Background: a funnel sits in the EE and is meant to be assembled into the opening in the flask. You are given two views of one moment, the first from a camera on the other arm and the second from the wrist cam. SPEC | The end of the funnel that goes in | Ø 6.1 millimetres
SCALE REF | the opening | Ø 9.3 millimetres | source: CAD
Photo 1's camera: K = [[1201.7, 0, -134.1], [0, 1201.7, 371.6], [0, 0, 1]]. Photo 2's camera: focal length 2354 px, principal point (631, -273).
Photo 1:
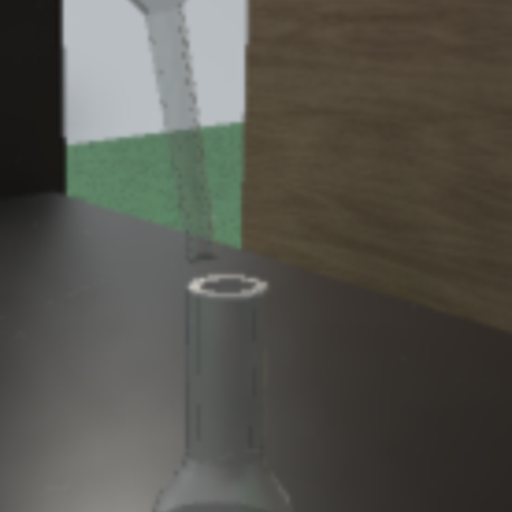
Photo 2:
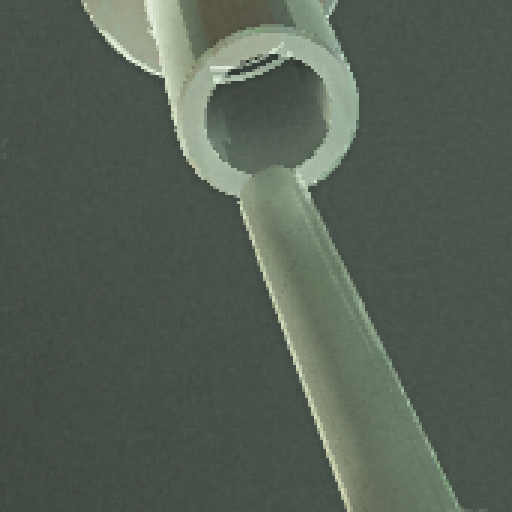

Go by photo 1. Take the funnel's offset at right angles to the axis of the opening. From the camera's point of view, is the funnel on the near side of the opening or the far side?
The far side.
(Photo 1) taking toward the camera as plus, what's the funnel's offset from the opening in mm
-2.5 mm
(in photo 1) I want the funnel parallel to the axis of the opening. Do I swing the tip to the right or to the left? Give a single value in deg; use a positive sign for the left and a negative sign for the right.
9
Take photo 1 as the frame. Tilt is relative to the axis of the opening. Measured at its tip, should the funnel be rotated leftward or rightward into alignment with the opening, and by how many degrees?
Leftward, 9°
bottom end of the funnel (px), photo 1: (203, 260)
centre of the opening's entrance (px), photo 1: (227, 285)
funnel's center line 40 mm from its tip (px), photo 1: (165, 22)
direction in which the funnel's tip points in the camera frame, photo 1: [0.23, 0.93, 0.28]
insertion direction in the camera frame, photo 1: [0.07, 0.94, 0.32]
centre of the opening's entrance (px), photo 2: (269, 115)
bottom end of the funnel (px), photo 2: (272, 196)
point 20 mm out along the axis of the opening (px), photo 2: (305, 222)
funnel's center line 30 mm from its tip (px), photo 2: (375, 443)
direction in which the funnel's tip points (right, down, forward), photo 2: [-0.34, -0.32, 0.88]
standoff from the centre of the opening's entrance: 3.7 mm
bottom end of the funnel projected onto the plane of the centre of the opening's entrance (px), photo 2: (266, 177)
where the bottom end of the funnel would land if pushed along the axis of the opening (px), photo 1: (203, 281)
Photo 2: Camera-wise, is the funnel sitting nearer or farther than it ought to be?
farther
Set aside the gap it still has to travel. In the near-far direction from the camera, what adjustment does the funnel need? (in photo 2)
Move it nearer the camera.
